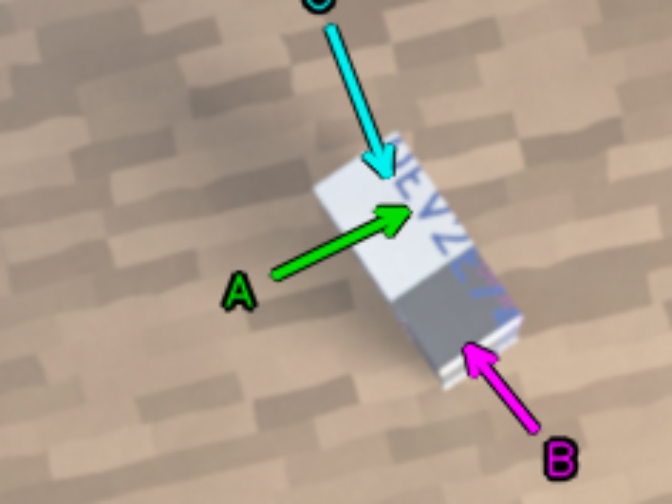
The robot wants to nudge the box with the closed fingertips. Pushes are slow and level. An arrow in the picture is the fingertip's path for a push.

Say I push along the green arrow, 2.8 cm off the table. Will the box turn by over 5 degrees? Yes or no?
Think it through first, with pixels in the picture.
The push goes from [276, 275] to [404, 212].
In the picture, it goes mostly right.
The center of mass is at [422, 269].
The push's line passes above the center of mass.
Pushing right, above the center of mass, turns it clockwise.
Answer: Yes
